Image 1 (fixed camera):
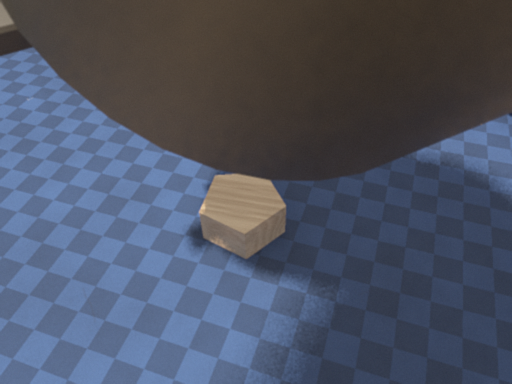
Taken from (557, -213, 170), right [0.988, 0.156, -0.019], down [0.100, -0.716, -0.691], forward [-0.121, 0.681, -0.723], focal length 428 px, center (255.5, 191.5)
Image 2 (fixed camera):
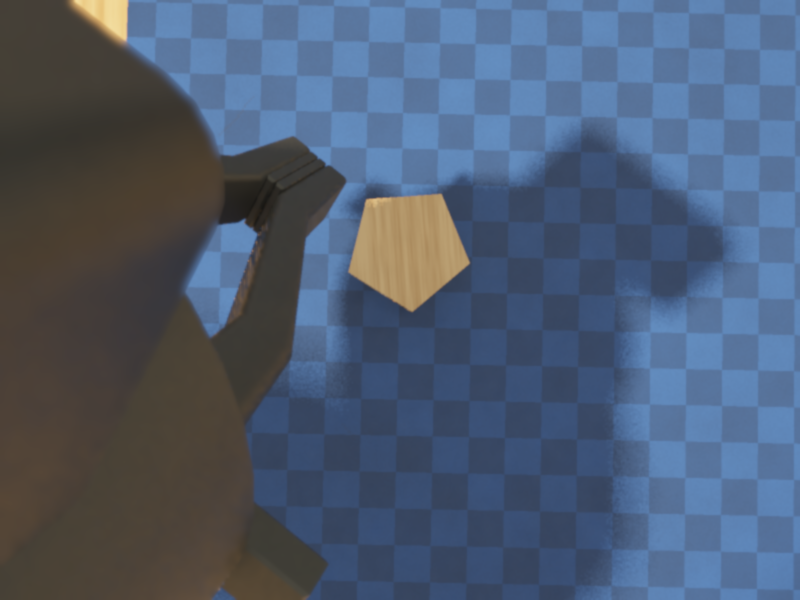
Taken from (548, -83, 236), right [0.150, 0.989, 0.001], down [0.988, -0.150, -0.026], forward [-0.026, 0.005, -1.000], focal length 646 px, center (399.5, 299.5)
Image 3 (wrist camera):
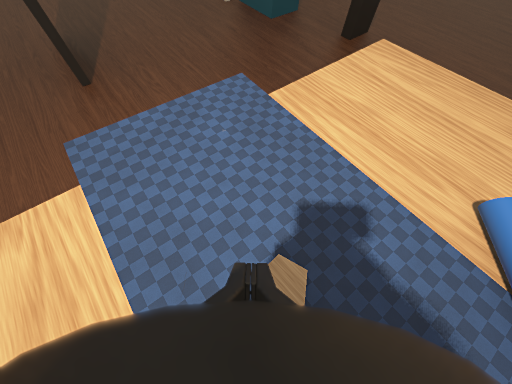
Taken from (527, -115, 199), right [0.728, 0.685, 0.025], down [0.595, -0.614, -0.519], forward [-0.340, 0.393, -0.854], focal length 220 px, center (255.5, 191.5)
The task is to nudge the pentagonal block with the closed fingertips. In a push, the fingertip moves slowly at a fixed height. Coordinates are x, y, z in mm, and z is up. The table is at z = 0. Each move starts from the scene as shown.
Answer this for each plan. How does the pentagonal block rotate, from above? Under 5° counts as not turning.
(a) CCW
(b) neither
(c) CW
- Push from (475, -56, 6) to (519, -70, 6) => c
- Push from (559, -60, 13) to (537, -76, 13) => c
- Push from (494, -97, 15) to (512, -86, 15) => b
